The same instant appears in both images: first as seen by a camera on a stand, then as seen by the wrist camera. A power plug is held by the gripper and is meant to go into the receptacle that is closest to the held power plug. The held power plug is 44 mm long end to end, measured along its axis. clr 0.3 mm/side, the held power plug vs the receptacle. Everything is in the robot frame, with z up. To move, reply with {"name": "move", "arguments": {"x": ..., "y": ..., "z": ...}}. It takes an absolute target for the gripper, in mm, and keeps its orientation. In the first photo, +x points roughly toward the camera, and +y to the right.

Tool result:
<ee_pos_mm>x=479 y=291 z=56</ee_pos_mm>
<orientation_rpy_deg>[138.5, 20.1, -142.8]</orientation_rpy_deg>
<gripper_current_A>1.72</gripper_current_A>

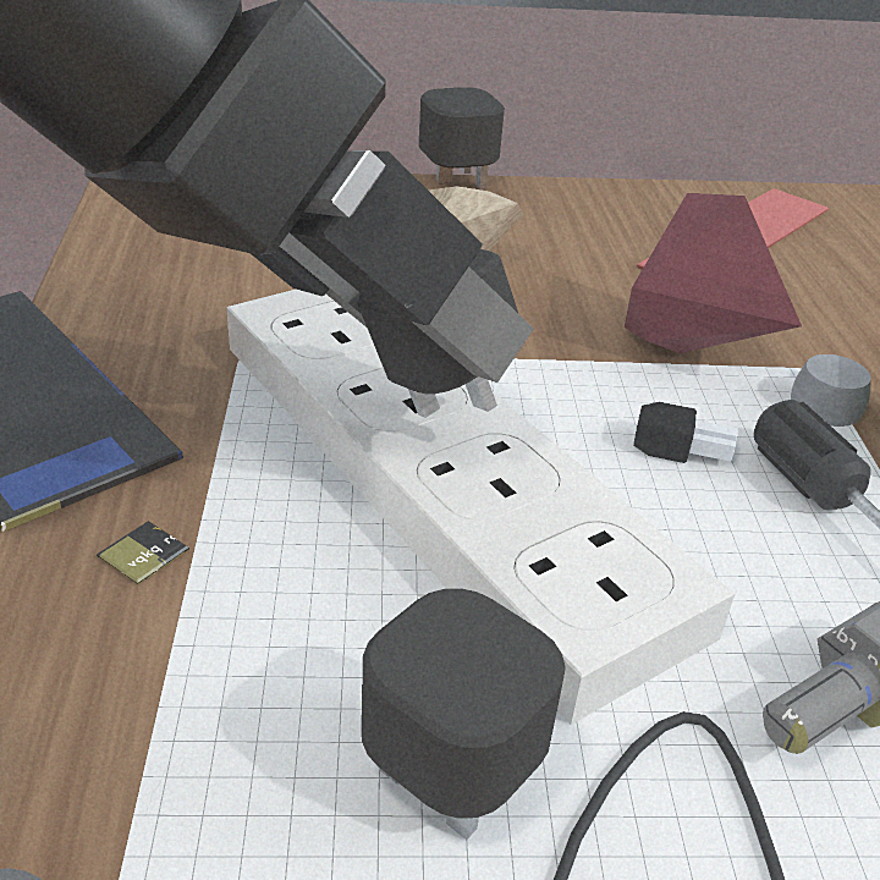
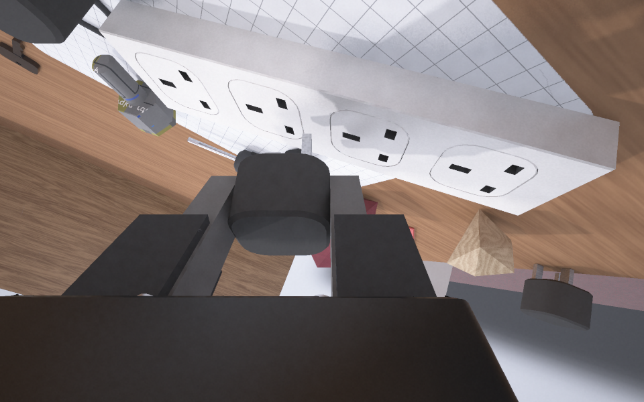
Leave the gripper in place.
{"name": "move", "arguments": {"x": 479, "y": 291, "z": 56}}
